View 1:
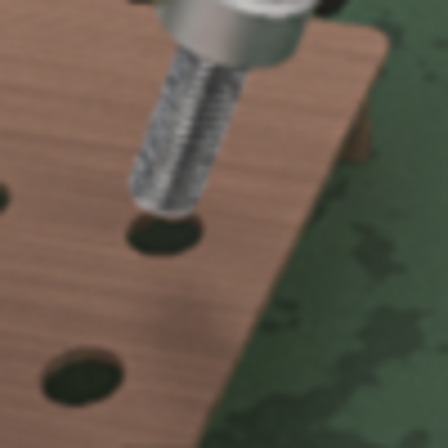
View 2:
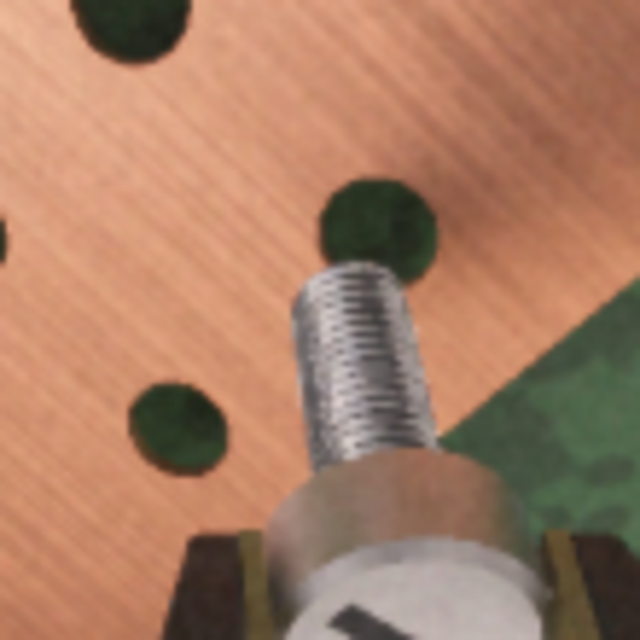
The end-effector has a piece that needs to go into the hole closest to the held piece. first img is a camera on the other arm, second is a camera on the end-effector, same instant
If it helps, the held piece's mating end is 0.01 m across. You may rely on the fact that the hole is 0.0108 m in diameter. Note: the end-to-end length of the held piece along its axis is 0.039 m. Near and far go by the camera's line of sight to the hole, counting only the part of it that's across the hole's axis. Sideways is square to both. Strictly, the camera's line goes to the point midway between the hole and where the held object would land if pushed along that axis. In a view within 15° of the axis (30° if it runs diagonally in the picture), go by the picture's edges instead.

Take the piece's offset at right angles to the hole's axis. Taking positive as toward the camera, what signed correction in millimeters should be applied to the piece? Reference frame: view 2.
+2.5 mm
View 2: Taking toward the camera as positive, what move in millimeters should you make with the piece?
2.5 mm
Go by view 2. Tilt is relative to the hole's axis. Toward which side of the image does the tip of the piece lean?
Left
